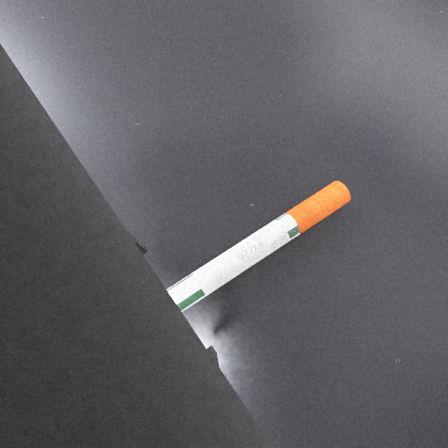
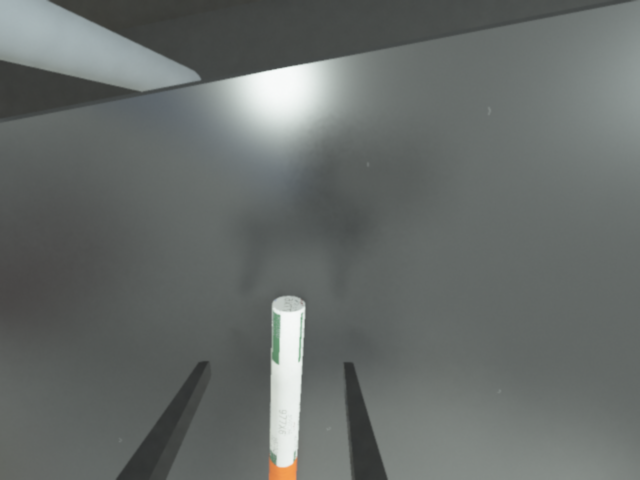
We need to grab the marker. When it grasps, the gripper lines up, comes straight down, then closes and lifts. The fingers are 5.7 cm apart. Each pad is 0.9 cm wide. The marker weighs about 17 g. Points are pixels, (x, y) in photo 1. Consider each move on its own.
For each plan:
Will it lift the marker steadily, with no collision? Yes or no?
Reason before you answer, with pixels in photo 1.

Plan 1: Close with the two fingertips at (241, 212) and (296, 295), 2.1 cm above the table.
Way in: clear.
Between the pads: nothing. They close 0.5 cm short of it.
Answer: No

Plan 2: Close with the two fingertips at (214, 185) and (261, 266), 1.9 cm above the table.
Way in: clear.
Between the pads: nothing. They close 0.3 cm short of it.
Answer: No

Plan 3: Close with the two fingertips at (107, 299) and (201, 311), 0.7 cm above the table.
Way in: clear.
The fingers overlap it by 0.9 cm from their tips.
They meet a corner or a slope.
That's too steep for friction to hold.
Answer: No

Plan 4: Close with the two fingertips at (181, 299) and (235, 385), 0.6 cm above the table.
Way in: a finger hits the marker at (172, 300).
Answer: No
